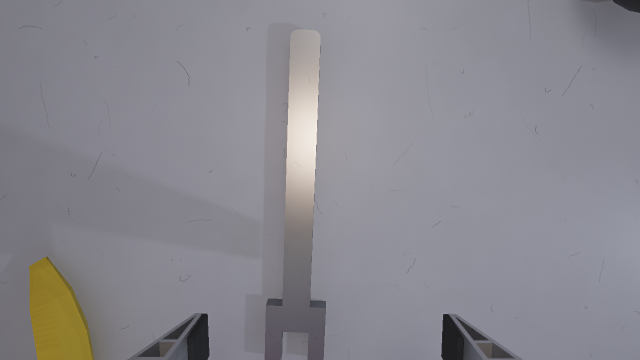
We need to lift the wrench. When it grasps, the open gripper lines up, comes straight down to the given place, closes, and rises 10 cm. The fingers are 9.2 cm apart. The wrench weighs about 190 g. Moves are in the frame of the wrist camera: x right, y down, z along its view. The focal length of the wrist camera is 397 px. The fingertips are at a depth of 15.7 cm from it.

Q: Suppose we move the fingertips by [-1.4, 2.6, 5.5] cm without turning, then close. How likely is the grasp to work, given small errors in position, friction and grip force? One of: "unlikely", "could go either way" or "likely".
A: could go either way
